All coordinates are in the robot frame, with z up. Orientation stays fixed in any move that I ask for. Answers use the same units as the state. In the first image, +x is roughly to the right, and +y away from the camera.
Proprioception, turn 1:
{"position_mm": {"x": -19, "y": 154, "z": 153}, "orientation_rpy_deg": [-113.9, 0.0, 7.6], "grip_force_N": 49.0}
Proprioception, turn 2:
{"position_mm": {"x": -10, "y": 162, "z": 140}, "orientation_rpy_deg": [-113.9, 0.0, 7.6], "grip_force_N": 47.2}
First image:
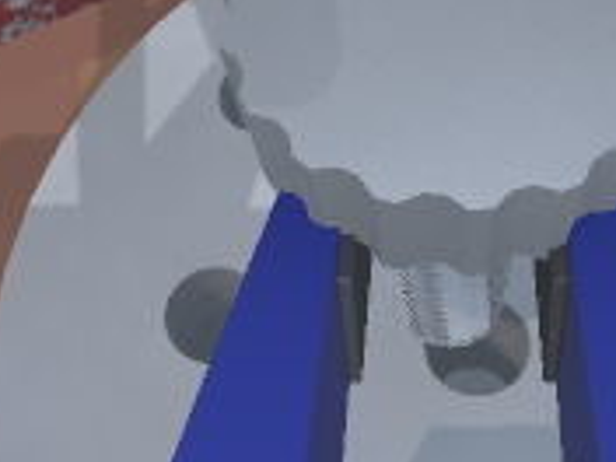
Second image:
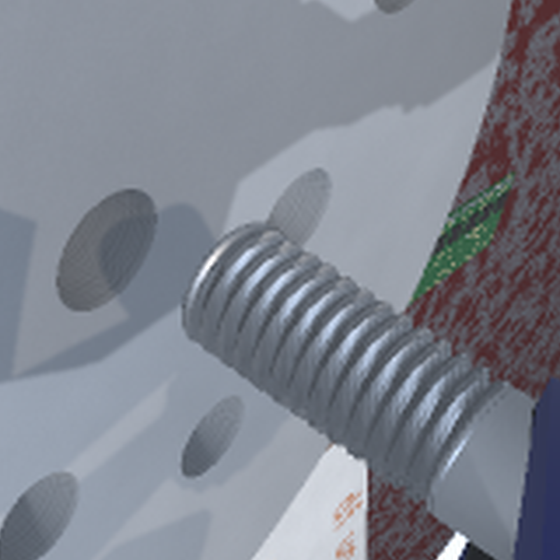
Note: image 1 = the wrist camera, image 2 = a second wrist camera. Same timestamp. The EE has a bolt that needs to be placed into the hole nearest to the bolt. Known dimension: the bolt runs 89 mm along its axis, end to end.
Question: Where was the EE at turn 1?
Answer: {"x": -19, "y": 154, "z": 153}
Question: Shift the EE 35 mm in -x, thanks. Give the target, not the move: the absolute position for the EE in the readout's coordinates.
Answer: {"x": -45, "y": 162, "z": 140}
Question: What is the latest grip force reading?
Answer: 47.2 N
